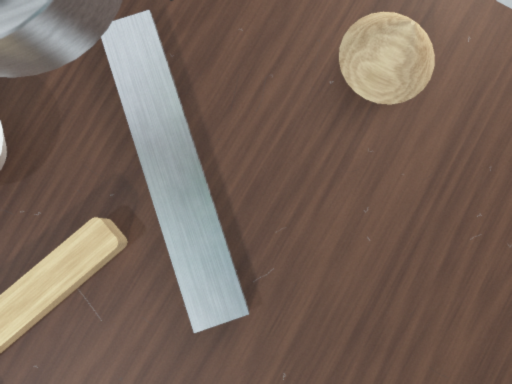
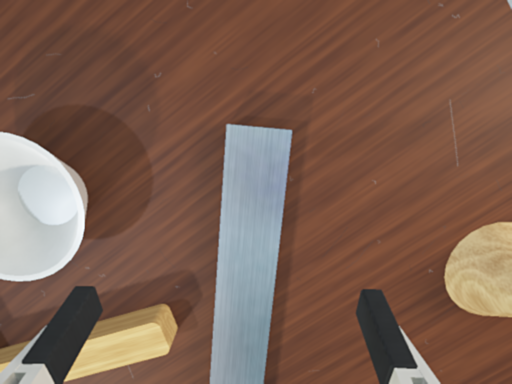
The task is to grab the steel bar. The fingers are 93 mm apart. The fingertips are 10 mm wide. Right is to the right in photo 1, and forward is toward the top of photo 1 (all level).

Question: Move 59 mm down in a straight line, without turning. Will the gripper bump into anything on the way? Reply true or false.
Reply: false
